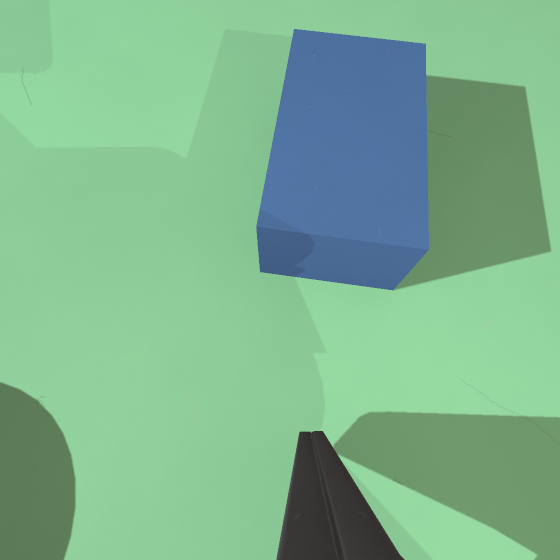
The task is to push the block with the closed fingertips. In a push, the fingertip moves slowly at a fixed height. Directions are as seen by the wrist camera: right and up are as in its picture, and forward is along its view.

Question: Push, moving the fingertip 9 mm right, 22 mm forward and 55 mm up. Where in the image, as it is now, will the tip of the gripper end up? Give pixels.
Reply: (332, 246)

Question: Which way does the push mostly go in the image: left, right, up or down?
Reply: up

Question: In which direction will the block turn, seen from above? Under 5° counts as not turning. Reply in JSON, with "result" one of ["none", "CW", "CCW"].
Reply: {"result": "none"}
